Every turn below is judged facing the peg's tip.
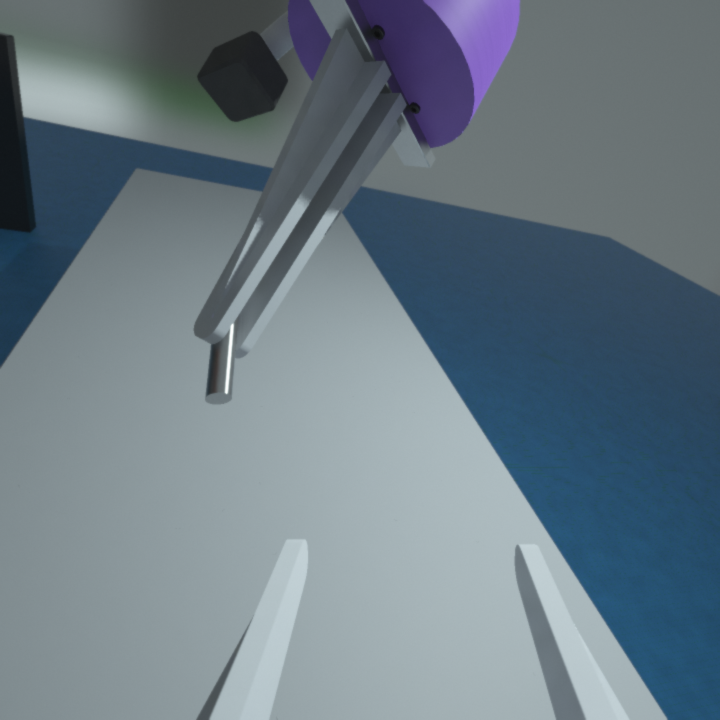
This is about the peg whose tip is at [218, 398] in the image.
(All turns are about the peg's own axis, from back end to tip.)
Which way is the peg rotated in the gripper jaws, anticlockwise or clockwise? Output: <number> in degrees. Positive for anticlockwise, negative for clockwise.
18
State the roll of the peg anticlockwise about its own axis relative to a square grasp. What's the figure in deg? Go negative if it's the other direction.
18
